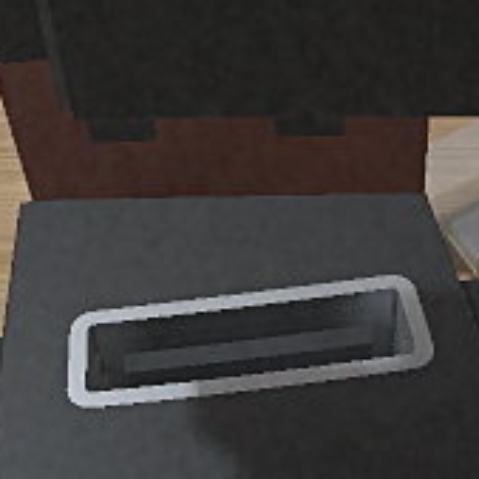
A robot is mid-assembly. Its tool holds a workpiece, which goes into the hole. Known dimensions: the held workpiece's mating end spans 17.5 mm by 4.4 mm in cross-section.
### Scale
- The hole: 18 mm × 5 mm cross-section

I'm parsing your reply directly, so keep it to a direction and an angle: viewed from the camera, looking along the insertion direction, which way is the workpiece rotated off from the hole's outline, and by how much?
clockwise 9°
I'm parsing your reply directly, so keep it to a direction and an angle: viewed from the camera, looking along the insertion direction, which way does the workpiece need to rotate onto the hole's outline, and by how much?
counterclockwise 9°
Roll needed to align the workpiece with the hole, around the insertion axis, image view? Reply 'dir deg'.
ccw 9
